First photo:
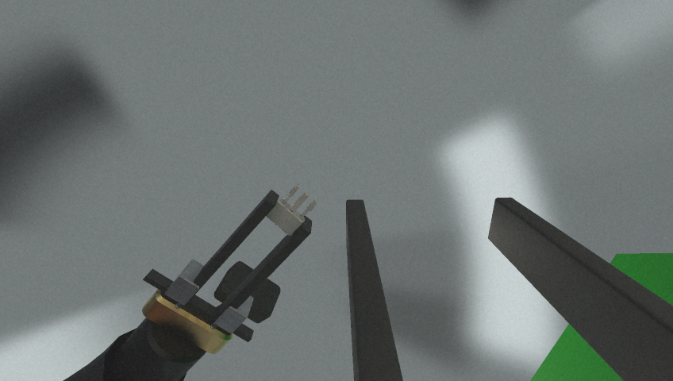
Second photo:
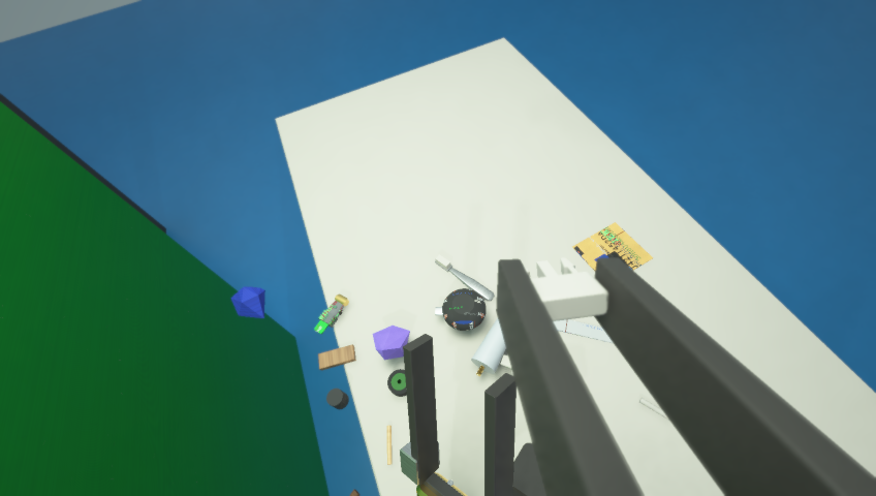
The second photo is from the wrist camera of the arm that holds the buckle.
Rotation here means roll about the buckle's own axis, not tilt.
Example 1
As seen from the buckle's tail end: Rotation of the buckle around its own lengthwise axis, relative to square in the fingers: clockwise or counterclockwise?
Counterclockwise
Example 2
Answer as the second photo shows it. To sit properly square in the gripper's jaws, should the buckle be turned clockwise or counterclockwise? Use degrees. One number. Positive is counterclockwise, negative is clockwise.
-8
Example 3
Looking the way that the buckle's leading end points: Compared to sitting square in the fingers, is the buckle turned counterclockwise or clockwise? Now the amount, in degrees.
8° counterclockwise
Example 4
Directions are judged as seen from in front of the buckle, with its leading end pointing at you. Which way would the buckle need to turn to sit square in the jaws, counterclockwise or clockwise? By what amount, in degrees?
8° counterclockwise
